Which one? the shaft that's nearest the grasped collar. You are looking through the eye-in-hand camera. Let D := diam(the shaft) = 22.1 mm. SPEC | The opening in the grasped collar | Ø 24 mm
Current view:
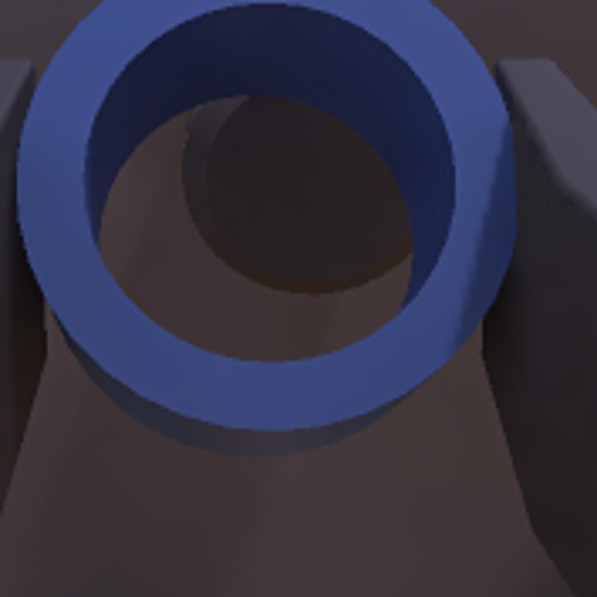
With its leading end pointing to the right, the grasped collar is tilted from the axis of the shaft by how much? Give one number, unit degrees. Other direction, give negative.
-4

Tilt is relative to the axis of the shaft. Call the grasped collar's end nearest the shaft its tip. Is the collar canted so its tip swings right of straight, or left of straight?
Left

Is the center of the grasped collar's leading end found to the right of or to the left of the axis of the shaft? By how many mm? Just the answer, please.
left, 4.7 mm

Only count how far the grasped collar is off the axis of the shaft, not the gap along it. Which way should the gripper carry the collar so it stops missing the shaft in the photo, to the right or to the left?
It should carry it to the right.
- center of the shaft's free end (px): (314, 181)

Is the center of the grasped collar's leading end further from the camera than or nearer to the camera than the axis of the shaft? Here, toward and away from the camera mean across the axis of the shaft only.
further
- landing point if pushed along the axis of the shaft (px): (257, 194)
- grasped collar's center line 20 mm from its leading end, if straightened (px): (255, 358)
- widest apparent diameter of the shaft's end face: 219 px
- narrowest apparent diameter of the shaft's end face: 204 px
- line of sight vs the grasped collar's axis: 13°
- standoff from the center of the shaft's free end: 11.3 mm
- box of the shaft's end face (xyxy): [205, 77, 422, 281]

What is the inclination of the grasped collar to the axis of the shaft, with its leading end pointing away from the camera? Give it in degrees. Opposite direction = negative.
34
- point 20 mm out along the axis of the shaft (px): (322, 274)
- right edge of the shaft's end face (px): (423, 177)
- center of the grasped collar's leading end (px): (256, 244)
